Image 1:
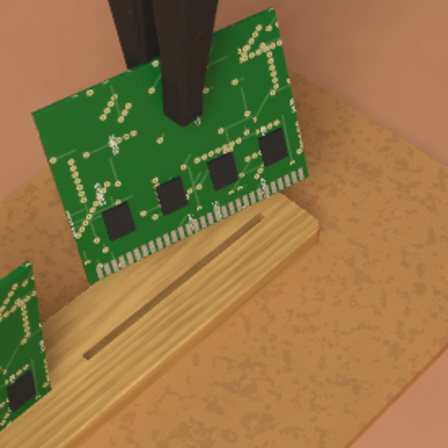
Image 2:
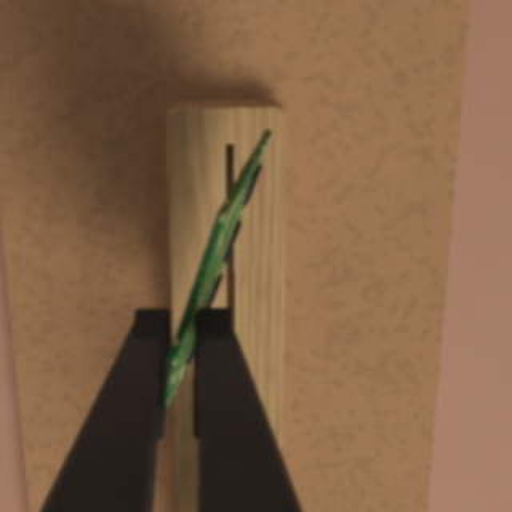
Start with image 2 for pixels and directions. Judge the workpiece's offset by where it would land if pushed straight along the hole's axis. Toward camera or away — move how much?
9.4 mm away from the camera.
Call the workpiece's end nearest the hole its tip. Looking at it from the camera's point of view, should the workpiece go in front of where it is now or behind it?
behind
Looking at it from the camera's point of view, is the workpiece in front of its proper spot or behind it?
front
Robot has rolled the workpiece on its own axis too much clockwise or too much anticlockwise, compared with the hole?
clockwise
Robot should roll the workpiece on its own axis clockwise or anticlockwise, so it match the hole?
anticlockwise
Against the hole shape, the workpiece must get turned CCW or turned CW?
CCW
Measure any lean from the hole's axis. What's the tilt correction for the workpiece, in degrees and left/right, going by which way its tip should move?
13.7° left
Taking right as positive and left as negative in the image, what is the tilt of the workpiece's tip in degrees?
13.7°
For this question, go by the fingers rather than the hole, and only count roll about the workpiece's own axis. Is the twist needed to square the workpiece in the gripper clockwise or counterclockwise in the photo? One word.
counterclockwise
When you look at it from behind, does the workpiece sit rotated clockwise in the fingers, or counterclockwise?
clockwise
